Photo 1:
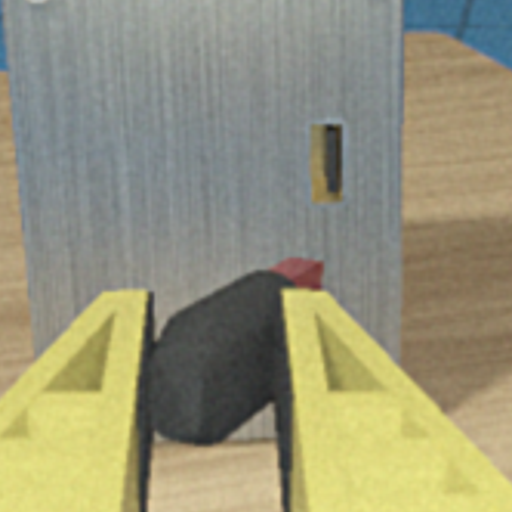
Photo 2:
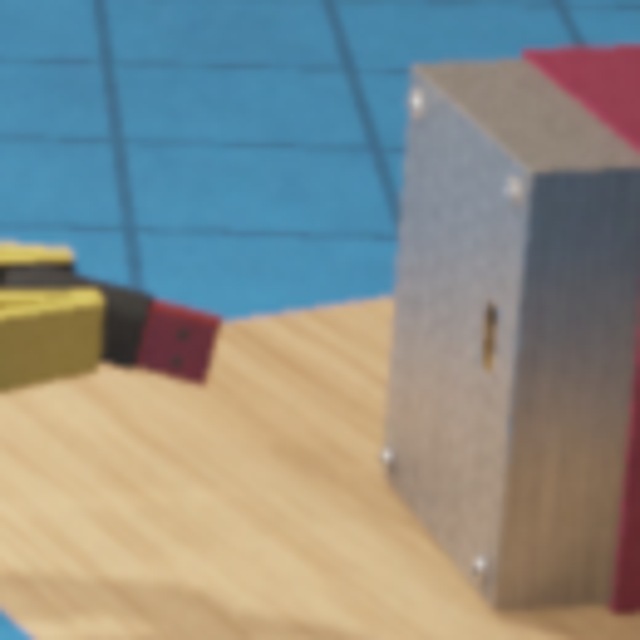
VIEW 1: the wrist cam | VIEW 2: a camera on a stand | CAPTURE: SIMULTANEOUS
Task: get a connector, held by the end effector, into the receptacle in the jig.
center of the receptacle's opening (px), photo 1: [326, 163]
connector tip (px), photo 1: [304, 307]
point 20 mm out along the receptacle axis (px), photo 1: [337, 209]
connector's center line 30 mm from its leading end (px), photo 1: [204, 373]
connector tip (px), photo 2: [214, 352]
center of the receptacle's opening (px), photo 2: [489, 337]
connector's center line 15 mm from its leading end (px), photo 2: [128, 329]
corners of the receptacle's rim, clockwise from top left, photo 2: [487, 298], [497, 308], [491, 376], [481, 365]
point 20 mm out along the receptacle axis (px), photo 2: [375, 342]
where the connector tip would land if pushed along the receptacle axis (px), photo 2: [475, 338]
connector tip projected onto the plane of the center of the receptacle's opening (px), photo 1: [286, 183]

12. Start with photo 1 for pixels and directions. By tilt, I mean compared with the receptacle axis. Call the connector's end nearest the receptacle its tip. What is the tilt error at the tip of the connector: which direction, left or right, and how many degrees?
Right, 21°

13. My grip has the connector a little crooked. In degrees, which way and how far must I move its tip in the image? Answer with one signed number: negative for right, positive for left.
21°

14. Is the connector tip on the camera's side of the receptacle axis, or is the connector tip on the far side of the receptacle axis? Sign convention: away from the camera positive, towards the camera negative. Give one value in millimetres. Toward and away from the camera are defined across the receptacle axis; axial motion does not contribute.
1.7

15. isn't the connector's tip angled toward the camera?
no
